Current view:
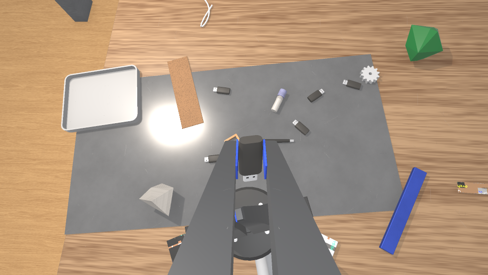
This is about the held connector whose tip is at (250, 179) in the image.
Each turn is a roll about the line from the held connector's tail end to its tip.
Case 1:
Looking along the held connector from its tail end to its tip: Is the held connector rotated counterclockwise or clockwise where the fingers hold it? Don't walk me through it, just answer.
Counterclockwise

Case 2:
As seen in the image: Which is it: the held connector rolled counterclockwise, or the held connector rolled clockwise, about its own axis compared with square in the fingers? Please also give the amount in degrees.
Counterclockwise, 10 deg

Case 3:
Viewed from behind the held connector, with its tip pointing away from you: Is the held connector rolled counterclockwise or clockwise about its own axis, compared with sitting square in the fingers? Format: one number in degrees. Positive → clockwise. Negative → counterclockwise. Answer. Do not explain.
-10

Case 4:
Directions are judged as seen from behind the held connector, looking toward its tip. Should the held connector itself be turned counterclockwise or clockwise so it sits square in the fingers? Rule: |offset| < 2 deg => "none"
Clockwise
